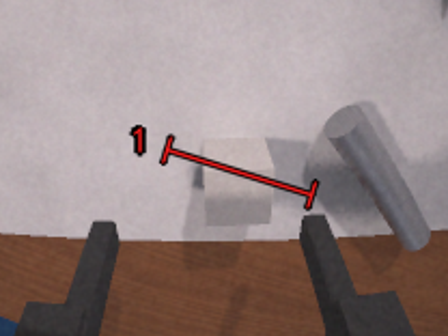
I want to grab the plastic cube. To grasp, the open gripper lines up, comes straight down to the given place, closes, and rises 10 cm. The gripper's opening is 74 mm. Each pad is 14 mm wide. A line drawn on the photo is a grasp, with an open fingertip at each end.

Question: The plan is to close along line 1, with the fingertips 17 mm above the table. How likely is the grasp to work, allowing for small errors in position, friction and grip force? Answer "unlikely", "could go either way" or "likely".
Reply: likely
